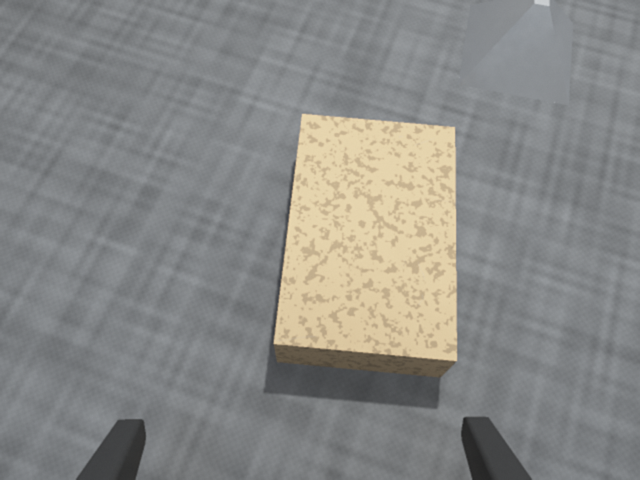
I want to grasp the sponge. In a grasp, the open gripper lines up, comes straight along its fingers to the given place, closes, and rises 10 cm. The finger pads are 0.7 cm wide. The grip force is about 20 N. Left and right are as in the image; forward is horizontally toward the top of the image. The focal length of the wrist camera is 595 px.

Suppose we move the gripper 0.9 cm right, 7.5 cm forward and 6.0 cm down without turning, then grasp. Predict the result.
A finger hits the sponge on the way in.
